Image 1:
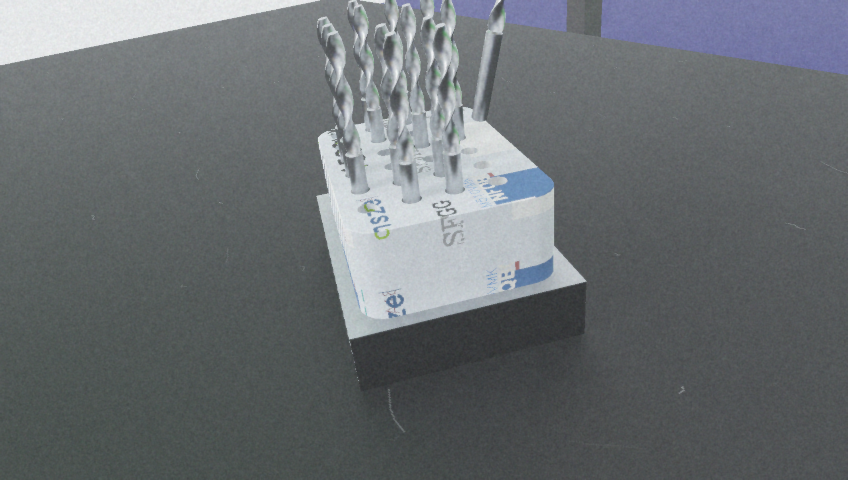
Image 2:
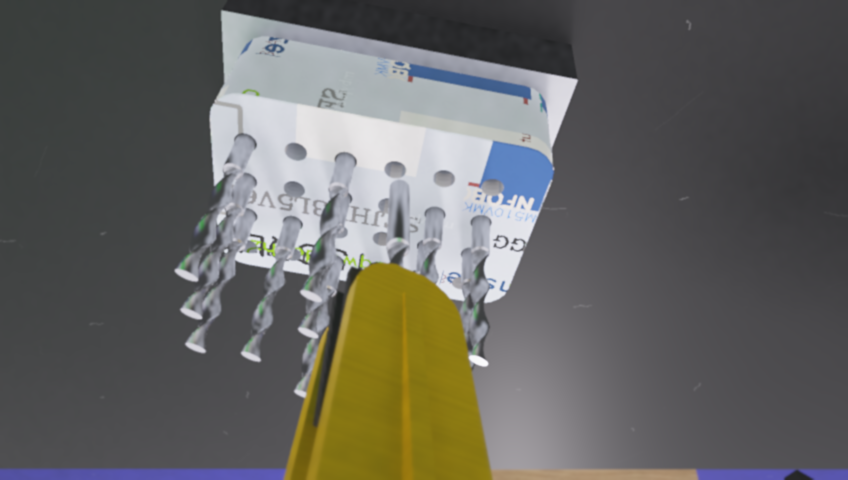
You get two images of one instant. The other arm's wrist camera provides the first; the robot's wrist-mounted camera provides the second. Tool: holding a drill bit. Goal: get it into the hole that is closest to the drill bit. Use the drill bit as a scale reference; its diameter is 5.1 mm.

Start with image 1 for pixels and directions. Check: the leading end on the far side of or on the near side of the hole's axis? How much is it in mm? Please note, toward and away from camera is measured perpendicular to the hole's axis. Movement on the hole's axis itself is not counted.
near side, 1 mm

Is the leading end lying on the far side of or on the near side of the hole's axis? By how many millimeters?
near side, 1 mm

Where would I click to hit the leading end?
[478, 119]

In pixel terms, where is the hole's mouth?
[469, 150]

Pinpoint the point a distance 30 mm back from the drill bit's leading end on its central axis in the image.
[496, 23]

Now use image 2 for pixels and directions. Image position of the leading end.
[399, 187]

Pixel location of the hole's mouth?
[395, 169]

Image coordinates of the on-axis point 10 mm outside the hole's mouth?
[391, 194]

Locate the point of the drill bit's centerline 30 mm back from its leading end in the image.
[397, 254]

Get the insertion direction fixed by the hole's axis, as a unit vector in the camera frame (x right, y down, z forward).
[0.07, -0.70, 0.71]

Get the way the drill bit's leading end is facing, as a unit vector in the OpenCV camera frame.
[-0.02, -0.54, 0.84]

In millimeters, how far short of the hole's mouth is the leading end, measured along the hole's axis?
11 mm

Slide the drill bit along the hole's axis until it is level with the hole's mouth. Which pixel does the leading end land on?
[403, 161]

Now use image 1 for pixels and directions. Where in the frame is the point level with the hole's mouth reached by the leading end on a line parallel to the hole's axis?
[480, 150]
